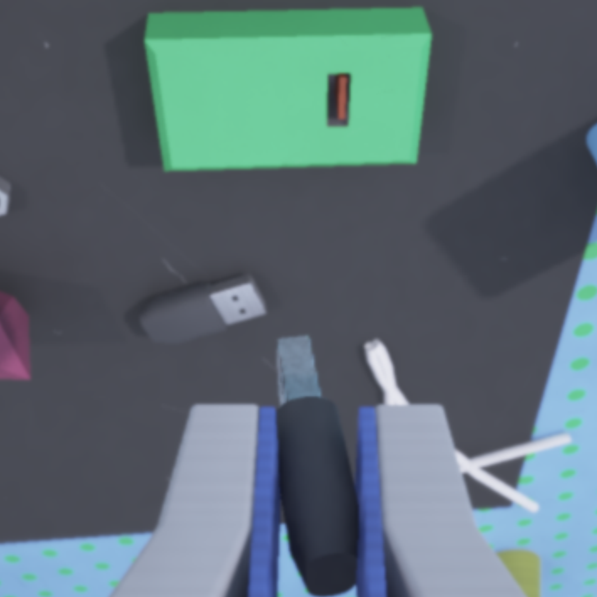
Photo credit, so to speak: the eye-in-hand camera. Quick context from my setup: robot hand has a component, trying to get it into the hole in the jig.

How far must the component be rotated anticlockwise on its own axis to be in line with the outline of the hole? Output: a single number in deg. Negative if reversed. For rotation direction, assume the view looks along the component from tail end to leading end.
-1
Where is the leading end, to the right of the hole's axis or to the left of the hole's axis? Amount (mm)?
Left, 13.0 mm
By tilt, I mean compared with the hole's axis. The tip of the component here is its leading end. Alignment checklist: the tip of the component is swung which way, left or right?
left
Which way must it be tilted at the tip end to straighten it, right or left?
right
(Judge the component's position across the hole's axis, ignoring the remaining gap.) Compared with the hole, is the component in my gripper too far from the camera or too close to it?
It's too close to the camera.
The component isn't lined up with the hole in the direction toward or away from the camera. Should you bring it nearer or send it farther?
Farther
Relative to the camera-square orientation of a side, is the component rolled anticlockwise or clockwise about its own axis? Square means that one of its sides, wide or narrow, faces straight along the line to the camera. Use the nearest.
Clockwise
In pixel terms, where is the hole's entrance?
(338, 100)
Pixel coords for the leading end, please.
(293, 365)
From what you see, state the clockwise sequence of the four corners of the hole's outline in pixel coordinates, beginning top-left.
(327, 73), (351, 72), (349, 126), (325, 127)
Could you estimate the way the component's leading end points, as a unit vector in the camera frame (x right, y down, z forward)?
[-0.15, -0.75, 0.64]
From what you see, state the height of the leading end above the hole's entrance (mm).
80.4 mm
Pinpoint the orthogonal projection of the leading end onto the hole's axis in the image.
(385, 383)
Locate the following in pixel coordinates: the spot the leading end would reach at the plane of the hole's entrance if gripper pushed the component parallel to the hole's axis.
(273, 80)
